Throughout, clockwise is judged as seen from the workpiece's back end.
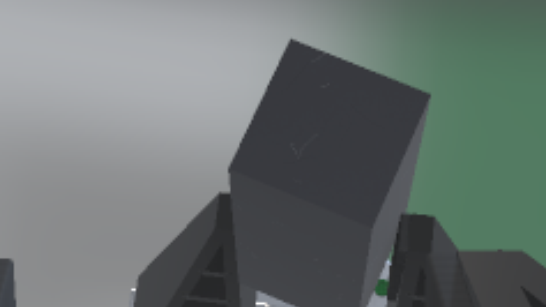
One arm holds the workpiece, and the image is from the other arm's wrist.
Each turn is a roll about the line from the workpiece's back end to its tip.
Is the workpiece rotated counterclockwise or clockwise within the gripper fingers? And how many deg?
17° counterclockwise
